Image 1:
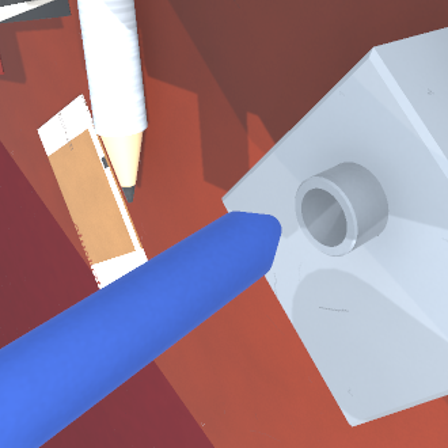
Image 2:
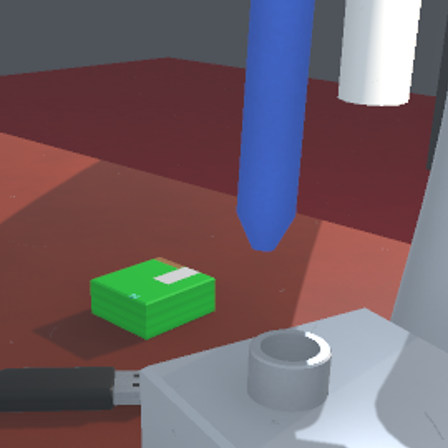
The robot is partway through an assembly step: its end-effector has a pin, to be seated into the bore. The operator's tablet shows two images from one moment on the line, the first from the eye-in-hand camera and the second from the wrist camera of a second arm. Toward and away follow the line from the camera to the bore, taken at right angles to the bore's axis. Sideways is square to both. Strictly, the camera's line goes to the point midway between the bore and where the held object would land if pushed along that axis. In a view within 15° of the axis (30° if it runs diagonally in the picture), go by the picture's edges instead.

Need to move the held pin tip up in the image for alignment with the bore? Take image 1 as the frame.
No
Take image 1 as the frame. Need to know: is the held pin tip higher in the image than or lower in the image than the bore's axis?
Higher
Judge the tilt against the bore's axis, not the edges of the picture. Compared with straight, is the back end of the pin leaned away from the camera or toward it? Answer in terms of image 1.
Toward the camera
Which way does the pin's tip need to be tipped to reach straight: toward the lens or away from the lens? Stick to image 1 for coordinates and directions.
Toward the lens, by 7.4°.
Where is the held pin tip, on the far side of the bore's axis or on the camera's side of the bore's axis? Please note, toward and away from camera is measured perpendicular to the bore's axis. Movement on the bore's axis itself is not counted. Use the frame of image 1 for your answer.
Camera's side
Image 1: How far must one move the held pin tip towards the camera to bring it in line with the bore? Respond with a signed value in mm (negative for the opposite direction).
-7.4
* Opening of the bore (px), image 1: (323, 217)
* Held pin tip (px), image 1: (271, 226)
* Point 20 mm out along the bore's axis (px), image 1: (235, 263)
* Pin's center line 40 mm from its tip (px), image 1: (32, 388)
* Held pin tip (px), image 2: (263, 248)
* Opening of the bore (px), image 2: (290, 346)
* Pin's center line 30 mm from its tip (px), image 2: (277, 69)
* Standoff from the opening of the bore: 16.4 mm
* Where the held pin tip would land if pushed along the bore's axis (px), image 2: (259, 332)
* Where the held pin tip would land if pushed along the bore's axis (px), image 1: (342, 191)
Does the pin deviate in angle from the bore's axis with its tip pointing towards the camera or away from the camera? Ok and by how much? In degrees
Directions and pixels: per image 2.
Towards, 9.4°
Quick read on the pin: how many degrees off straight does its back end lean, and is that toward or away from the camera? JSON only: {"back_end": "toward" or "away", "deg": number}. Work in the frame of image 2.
{"back_end": "away", "deg": 9.4}
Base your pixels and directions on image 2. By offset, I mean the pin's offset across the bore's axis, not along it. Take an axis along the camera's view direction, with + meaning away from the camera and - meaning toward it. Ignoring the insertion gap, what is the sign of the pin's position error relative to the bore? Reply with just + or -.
+
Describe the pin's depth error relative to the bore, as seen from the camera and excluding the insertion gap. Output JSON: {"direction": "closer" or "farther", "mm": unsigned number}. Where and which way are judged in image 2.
{"direction": "farther", "mm": 5.2}
